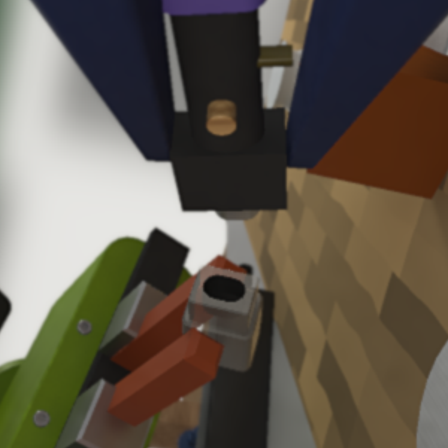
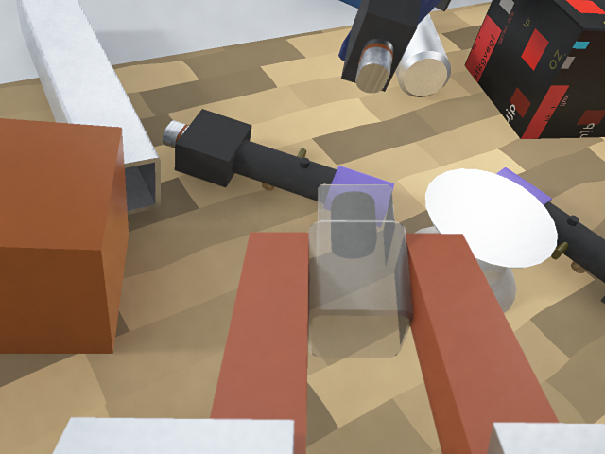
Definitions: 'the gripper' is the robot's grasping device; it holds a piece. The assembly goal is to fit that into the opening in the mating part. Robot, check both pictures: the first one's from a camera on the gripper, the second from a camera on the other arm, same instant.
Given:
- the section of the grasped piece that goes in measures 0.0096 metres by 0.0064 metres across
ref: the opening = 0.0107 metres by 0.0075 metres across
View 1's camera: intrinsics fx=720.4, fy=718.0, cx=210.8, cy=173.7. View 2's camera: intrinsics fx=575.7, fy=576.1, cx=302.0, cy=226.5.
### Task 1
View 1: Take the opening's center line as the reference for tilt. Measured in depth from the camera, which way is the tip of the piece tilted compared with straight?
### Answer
Away from the camera

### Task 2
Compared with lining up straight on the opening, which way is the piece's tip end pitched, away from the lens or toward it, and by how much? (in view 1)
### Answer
Away from the lens, 9°

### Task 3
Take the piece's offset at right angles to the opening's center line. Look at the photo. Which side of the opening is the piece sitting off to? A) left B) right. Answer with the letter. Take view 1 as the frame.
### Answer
B

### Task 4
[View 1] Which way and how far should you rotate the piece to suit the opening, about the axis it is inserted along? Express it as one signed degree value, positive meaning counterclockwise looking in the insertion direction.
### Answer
-13°

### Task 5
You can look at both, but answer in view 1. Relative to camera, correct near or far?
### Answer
Far

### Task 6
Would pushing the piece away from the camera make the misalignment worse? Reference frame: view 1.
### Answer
No

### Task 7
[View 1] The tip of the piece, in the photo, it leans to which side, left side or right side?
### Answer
right

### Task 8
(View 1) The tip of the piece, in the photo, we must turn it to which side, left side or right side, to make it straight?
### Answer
left
